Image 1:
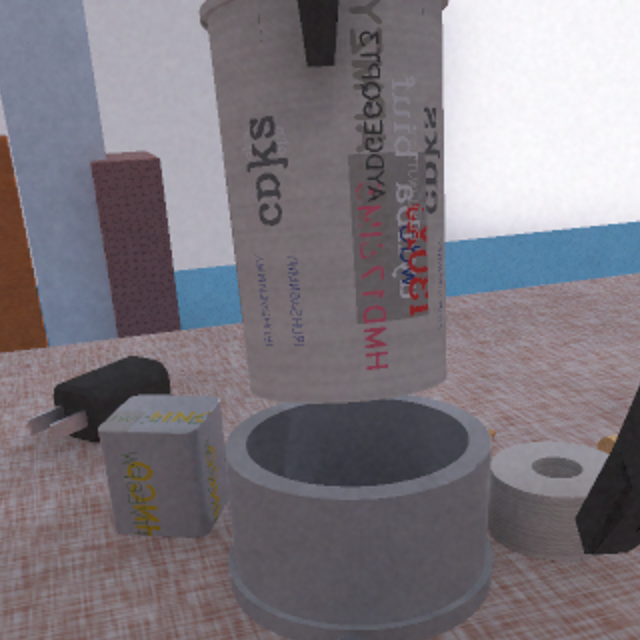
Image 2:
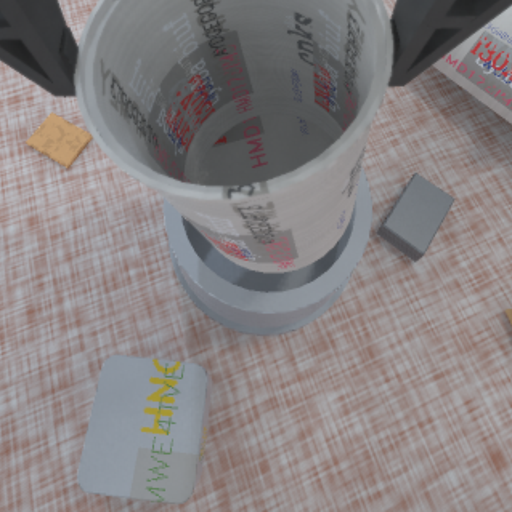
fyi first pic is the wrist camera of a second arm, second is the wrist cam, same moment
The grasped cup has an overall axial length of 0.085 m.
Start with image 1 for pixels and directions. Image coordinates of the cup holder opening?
(356, 436)
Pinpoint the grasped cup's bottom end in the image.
(347, 381)
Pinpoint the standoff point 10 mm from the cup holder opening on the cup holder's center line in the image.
(355, 401)
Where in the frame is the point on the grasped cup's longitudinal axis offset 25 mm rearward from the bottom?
(341, 280)
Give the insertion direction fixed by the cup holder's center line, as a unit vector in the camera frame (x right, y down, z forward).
[0.05, 0.90, 0.44]
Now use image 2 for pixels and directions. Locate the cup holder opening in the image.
(268, 196)
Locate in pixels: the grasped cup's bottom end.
(273, 186)
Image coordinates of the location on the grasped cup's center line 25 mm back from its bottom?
(265, 158)
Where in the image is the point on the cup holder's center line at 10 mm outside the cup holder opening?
(269, 186)
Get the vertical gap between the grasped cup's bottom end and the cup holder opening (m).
0.0155
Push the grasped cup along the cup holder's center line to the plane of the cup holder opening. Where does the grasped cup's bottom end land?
(270, 202)
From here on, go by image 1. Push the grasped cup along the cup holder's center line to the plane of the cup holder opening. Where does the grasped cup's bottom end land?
(349, 438)
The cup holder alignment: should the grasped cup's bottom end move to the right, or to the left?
right
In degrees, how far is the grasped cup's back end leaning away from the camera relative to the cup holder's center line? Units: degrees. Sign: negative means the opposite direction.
9
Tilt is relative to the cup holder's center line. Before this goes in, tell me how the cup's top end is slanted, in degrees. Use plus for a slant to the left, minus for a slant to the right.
+2°
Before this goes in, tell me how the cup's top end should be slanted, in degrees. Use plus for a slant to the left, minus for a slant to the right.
-2°
